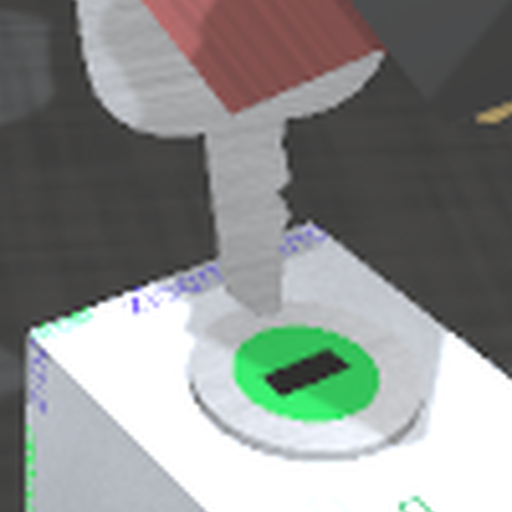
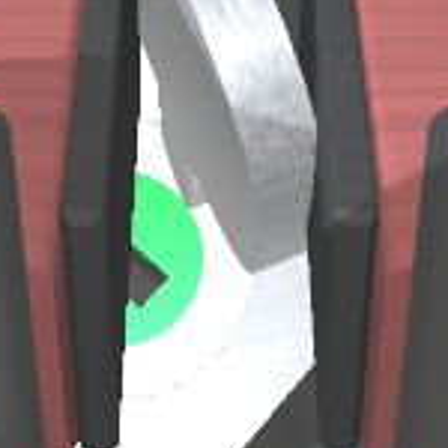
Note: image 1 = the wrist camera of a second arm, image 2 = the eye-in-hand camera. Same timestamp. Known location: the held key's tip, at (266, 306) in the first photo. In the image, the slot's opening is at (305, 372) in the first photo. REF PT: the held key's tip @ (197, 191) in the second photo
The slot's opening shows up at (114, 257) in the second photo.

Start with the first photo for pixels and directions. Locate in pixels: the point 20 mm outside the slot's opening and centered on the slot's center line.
(319, 188)
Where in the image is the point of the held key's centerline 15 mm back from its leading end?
(251, 171)
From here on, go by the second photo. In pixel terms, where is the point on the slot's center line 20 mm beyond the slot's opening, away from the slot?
(100, 226)
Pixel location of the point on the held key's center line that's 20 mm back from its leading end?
(193, 101)
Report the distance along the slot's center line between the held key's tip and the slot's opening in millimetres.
1.7 mm
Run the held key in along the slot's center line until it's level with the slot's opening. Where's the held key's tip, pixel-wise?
(197, 194)
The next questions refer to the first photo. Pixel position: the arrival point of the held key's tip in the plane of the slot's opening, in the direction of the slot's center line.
(265, 321)
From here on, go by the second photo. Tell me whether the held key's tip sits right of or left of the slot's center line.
Right
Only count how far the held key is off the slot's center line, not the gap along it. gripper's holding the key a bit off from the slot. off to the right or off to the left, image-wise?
to the right
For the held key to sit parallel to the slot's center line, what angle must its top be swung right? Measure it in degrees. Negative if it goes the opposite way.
1
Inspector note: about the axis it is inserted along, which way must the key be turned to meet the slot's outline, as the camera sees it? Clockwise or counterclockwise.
counterclockwise
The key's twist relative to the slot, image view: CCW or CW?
CW
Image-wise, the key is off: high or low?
High
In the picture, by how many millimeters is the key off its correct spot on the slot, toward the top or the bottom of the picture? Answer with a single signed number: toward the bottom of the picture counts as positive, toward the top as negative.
-4.8 mm
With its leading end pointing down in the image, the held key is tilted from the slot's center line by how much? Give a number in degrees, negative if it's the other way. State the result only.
9
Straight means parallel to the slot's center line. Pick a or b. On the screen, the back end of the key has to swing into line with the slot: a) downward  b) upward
a
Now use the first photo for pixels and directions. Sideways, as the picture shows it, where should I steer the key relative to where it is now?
Further right
